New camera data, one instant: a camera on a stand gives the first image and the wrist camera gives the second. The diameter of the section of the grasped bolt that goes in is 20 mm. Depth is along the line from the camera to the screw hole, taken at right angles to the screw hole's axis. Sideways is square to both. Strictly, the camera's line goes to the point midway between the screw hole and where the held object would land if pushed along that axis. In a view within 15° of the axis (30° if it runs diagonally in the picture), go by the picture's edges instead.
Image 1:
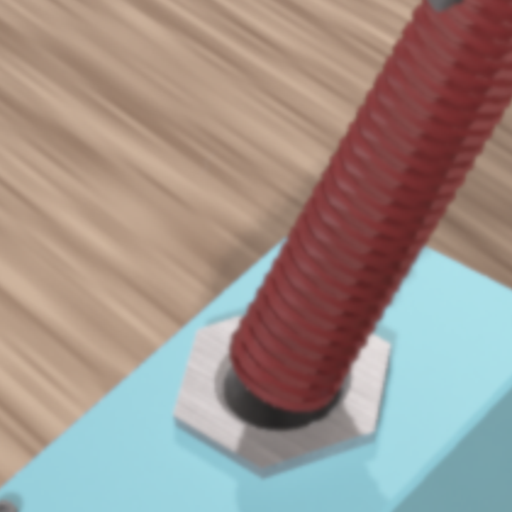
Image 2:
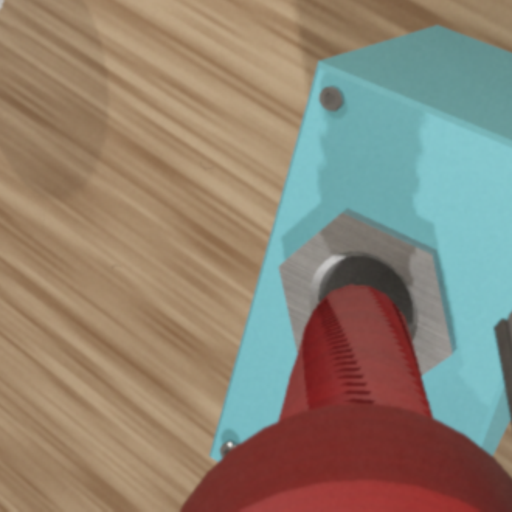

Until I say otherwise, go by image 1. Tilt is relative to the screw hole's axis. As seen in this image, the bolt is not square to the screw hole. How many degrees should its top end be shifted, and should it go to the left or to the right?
28 degrees, to the left
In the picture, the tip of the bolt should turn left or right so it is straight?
right
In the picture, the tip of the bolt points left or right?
left
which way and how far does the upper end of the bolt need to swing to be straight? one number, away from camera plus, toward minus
-2°
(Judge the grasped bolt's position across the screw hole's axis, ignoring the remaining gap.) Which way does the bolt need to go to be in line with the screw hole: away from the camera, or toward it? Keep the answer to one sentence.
It needs to go away from the camera.
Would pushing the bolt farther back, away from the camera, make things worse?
No
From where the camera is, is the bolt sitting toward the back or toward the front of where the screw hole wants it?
front
